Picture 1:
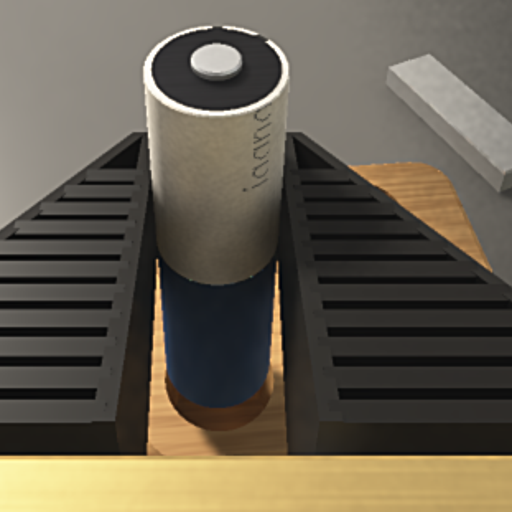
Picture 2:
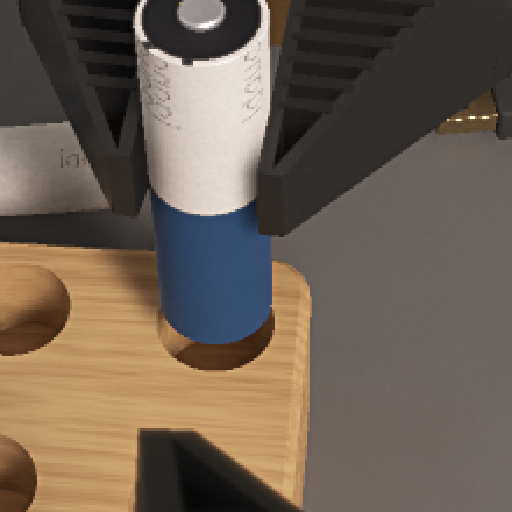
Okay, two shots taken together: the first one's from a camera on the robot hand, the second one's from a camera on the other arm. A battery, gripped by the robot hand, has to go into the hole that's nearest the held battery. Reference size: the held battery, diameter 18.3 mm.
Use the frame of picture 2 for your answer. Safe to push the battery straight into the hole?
Yes. It's lined up and straight, so slide it straight in.
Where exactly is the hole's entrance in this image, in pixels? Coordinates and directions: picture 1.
(219, 376)
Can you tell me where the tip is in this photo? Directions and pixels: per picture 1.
(217, 358)
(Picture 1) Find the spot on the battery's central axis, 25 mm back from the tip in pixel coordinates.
(217, 268)
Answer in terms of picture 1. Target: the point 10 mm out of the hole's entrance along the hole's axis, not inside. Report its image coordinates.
(219, 344)
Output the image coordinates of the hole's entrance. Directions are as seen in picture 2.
(215, 322)
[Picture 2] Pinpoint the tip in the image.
(216, 300)
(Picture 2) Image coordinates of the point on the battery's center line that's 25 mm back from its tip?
(210, 203)
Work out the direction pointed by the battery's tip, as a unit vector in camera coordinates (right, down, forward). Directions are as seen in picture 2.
[0.12, 0.63, 0.77]
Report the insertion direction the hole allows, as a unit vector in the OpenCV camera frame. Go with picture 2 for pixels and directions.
[0.12, 0.63, 0.77]
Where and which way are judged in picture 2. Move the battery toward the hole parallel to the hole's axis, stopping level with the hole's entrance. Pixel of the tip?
(217, 322)
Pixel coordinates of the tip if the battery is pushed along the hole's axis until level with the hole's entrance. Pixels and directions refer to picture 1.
(217, 377)
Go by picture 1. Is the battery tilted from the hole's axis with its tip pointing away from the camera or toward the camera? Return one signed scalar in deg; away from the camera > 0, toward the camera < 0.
0
